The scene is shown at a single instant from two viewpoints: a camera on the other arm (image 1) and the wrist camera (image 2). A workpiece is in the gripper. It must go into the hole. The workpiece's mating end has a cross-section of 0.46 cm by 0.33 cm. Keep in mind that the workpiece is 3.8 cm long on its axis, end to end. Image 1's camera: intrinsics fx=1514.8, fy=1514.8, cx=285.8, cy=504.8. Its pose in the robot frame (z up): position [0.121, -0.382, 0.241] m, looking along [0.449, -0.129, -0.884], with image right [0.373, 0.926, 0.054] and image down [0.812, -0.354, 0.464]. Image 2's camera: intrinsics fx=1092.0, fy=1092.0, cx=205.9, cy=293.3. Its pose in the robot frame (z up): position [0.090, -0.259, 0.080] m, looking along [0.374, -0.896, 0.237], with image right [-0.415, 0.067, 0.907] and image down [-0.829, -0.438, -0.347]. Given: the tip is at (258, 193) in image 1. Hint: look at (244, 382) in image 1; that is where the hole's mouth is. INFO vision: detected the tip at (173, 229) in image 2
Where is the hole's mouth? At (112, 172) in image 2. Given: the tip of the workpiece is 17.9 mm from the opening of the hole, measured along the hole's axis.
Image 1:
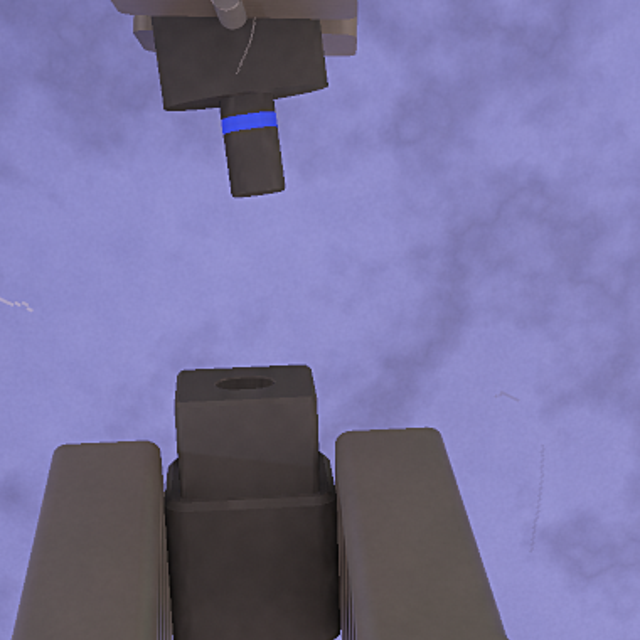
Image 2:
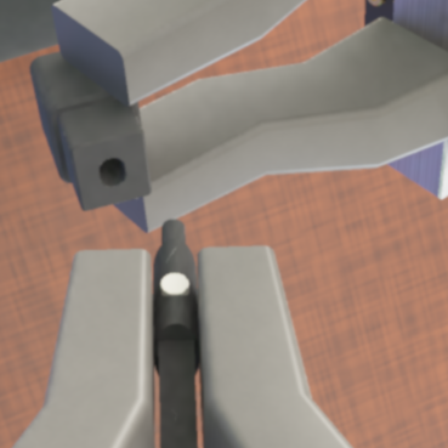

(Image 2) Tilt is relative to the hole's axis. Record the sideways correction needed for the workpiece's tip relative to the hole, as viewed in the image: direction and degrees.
Left, 16°

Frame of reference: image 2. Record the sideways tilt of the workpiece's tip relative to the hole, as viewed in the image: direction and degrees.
Right, 16°

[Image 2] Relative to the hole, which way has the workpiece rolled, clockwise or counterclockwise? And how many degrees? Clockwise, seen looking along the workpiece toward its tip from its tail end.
Clockwise, 3°

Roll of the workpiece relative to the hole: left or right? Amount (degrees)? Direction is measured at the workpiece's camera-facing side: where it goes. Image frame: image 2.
Right, 3°

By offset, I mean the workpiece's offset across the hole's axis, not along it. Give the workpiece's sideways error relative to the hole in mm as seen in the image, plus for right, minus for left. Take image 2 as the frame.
+4.8 mm

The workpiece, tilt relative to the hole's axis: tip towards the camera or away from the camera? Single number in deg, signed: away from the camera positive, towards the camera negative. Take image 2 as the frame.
-2

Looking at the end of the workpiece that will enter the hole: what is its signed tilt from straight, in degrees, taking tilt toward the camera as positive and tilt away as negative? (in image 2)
2°

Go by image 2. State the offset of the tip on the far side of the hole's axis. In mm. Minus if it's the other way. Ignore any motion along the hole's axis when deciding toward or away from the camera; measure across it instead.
-1.0
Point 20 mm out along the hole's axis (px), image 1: (234, 161)
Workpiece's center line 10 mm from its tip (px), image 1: (242, 74)
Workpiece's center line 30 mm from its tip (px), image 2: (178, 411)
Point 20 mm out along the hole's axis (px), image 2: (147, 258)
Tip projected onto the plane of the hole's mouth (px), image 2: (139, 155)
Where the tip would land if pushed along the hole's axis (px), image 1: (267, 395)

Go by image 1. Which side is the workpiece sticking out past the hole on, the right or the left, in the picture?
right

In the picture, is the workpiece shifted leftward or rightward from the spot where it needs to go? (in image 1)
It's shifted rightward.
